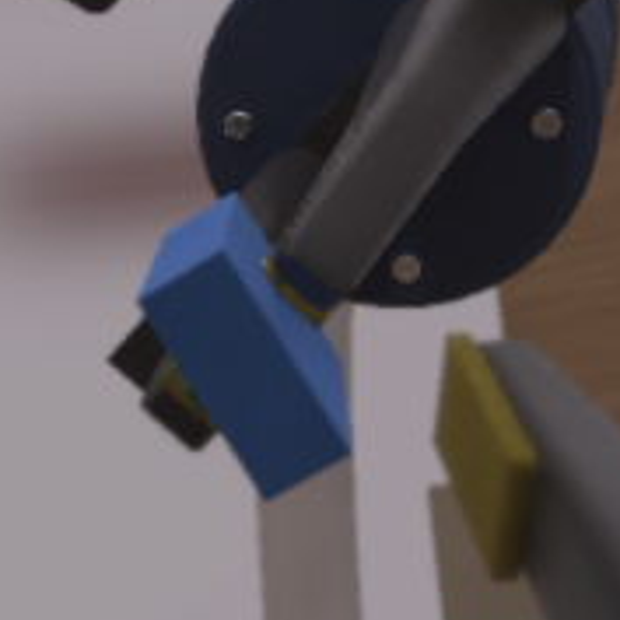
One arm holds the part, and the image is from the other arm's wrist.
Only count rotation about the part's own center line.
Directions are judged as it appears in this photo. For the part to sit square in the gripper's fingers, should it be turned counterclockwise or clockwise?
Counterclockwise
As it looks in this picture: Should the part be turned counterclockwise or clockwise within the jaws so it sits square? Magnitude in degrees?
19 deg counterclockwise
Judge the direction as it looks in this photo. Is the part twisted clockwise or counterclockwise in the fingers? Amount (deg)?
19 deg clockwise
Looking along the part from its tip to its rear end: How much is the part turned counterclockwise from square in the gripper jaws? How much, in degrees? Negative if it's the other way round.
-19
